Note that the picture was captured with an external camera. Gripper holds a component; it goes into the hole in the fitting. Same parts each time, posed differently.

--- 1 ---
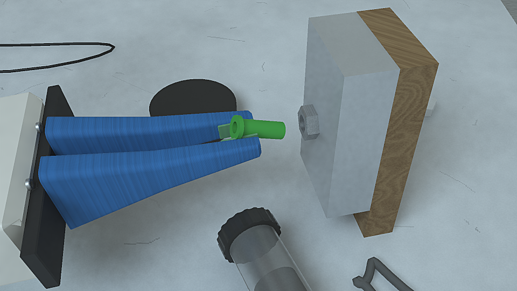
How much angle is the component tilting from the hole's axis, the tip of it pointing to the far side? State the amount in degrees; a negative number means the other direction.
18.5
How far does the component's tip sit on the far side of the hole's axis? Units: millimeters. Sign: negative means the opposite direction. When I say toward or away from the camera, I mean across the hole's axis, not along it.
-6
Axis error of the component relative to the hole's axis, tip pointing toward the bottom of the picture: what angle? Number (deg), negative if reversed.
11.1
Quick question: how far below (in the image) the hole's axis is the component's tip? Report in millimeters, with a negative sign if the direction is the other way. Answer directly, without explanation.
2
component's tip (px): (281, 130)
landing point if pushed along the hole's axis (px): (305, 126)

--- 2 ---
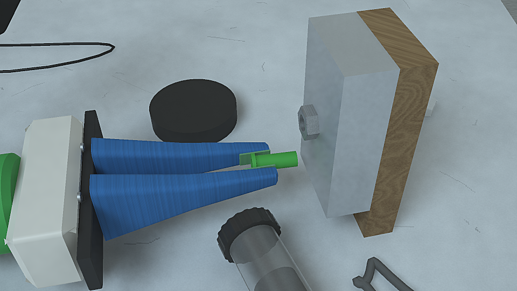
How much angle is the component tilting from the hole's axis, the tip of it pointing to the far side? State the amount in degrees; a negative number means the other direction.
-2.7
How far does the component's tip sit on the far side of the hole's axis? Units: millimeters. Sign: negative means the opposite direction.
23
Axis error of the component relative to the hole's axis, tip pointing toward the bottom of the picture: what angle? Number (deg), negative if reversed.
2.5
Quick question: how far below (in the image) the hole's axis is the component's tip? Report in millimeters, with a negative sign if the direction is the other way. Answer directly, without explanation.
17
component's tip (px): (296, 158)
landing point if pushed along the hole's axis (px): (297, 158)

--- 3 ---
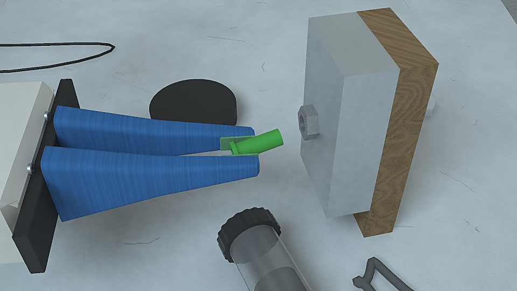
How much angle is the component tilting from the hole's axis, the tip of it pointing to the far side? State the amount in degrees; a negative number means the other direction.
-0.4
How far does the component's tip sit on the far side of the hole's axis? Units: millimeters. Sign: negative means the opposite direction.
-2
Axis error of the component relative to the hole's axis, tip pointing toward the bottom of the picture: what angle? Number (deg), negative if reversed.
-10.7
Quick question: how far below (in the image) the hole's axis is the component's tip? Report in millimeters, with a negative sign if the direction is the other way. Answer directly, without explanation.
5
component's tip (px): (280, 136)
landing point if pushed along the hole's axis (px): (304, 132)

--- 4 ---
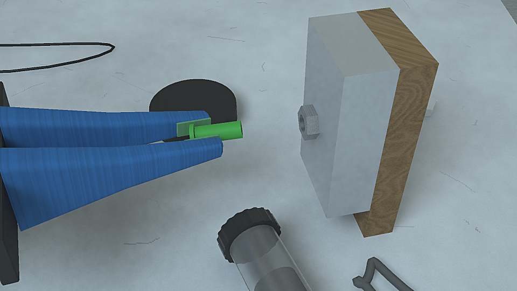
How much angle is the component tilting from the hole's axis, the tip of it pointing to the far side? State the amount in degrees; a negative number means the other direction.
-11.8
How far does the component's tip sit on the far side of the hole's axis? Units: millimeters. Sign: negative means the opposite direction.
-1
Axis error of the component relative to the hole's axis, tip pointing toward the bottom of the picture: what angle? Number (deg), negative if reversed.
1.3
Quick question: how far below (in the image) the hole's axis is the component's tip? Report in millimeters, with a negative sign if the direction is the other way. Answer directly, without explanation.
-2
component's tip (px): (241, 129)
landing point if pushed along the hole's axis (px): (302, 119)

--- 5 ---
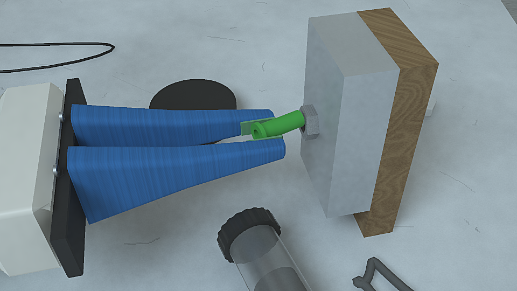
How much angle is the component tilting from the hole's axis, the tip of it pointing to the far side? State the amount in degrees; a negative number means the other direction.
15.7
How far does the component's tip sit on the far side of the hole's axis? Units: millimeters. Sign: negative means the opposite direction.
-2
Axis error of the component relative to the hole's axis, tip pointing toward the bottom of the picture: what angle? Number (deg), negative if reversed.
-11.3
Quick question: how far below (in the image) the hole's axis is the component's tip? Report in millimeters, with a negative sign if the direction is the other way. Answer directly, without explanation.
-3
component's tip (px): (299, 118)
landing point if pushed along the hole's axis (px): (302, 117)
